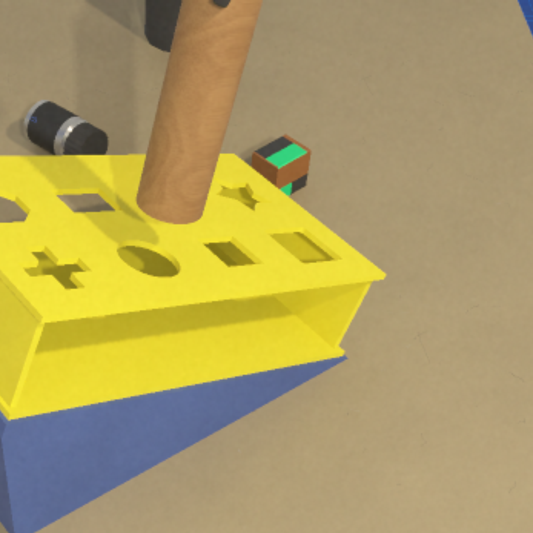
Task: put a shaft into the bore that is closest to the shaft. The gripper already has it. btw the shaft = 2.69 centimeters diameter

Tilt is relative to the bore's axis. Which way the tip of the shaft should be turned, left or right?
It should be turned to the left.

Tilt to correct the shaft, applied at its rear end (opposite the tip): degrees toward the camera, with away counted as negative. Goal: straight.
-6°
